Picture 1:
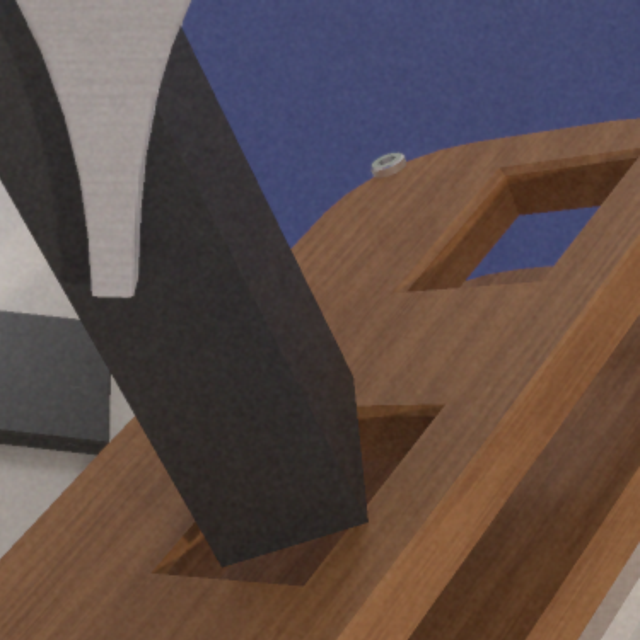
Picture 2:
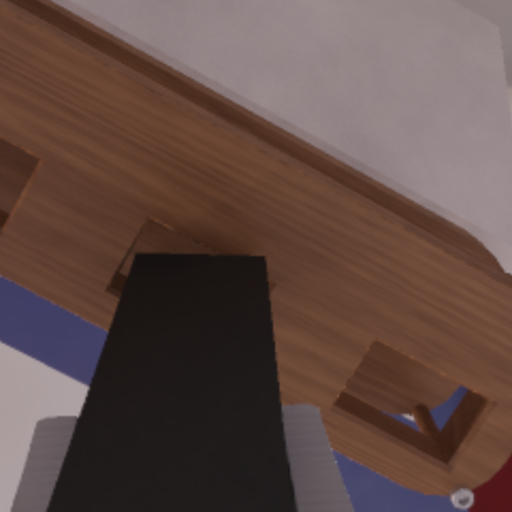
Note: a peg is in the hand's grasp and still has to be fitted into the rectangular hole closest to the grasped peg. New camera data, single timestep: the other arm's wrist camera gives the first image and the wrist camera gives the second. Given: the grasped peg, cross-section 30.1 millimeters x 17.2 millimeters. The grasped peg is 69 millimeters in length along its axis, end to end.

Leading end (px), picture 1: (290, 468)
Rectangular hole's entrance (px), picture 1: (298, 488)
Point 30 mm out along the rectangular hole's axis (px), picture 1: (203, 276)
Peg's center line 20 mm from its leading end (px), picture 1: (221, 338)
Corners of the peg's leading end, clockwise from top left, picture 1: (224, 422), (353, 376), (368, 522), (221, 567)
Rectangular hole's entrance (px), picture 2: (190, 287)
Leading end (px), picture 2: (200, 290)
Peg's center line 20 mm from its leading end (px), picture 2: (194, 349)
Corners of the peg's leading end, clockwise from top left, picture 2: (135, 252), (265, 255), (266, 328), (137, 323)
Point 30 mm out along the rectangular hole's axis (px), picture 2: (189, 389)
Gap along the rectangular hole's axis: 1.6 mm
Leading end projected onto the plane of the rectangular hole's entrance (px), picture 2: (200, 285)
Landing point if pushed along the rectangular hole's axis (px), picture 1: (295, 479)
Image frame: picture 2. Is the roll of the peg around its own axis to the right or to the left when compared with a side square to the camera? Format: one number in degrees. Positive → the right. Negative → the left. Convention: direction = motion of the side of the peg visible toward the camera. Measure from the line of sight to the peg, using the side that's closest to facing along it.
-7
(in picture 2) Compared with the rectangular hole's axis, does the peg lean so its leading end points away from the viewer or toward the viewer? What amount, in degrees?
2° away
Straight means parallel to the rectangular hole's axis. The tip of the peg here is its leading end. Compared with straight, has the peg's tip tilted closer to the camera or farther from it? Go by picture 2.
Farther from the camera.
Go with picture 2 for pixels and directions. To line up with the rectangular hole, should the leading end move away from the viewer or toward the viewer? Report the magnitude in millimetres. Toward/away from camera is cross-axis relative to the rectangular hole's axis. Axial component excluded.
0.4 mm away
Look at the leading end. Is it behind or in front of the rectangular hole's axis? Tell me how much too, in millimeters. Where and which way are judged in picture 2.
0.4 mm in front
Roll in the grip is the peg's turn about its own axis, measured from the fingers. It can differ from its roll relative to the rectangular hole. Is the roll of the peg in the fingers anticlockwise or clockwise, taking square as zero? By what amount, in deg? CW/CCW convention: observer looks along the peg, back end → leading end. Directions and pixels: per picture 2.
0°
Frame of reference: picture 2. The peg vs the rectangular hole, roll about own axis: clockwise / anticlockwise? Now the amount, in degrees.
30° anticlockwise
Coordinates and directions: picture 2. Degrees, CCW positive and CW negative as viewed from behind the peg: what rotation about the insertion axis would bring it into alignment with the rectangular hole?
-30°
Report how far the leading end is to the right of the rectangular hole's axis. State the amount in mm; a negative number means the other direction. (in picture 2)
2.4
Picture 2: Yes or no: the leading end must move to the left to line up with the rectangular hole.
Yes
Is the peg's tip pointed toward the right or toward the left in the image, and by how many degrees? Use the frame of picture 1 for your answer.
Toward the right, 3°
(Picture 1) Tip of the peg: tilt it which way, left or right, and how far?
3° to the left
